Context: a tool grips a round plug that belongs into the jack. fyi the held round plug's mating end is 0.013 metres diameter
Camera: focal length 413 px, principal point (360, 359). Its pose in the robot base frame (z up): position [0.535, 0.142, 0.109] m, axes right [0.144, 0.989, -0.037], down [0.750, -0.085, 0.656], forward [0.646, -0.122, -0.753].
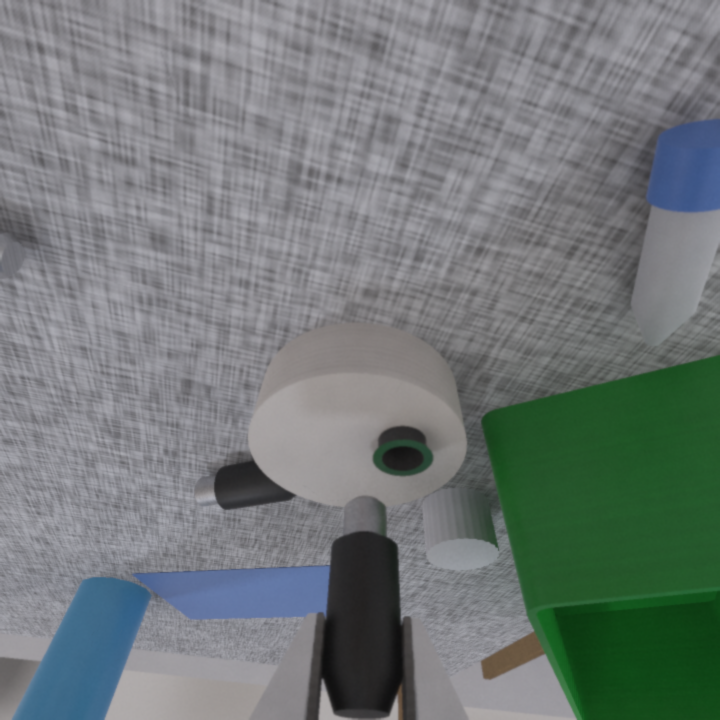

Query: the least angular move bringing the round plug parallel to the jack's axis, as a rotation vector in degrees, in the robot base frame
[0, -1, 0]
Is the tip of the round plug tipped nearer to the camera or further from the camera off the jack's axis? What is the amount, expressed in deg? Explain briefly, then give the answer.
If it were straight, the round plug would be seen about 60° from end-on
It's seen about 61° from end-on
Its tail end leans 61 - 60 = 1° further from the camera, so its tip points nearer to the camera
Answer: nearer, 1°
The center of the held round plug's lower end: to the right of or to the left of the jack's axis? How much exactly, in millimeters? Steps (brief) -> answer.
Tip at (365, 503), jack at (402, 458)
Gap along the axis ≈ 10.5 mm
Pushed straight in, it lands at (366, 474)
Its miss has a component of 36.4 px to the left
Scale that way ≈ 3.1 px/mm
Offset = 36.4 / 3.1 = 11.7 mm
Answer: left, 11.7 mm
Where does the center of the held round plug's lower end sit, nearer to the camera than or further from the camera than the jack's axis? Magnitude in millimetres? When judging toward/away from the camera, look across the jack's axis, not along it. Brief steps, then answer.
Tip at (365, 503), jack at (402, 458)
Gap along the axis ≈ 10.5 mm
Pushed straight in, it lands at (366, 474)
Its miss has a component of 15.6 px further from the camera
Scale that way ≈ 1.81 px/mm
Offset = 15.6 / 1.81 = 8.6 mm
Answer: further, 8.6 mm
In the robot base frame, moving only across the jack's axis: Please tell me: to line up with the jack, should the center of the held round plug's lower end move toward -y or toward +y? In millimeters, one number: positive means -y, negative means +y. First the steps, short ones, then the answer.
Move to the right ≈ 11.8 mm, along [0.10, 0.99, 0.00]
Move further from the camera ≈ -8.6 mm, along [0.99, -0.10, 0.00]
y: 11.8 × 0.99 + -8.6 × -0.1 = 12.5 mm
Answer: -12.5
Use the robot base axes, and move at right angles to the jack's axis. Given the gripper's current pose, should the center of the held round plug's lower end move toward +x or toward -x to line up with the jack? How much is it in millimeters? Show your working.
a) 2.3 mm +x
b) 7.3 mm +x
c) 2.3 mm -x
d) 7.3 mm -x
Move to the right ≈ 11.8 mm, along [0.10, 0.99, 0.00]
Move further from the camera ≈ -8.6 mm, along [0.99, -0.10, 0.00]
x: 11.8 × 0.1 + -8.6 × 0.99 = -7.3 mm
Answer: d
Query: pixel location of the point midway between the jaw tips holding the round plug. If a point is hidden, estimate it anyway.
(363, 621)
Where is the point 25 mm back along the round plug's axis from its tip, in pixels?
(363, 589)
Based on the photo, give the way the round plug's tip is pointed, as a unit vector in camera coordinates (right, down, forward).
[0.03, -0.66, 0.75]
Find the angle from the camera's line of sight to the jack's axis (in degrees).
55°
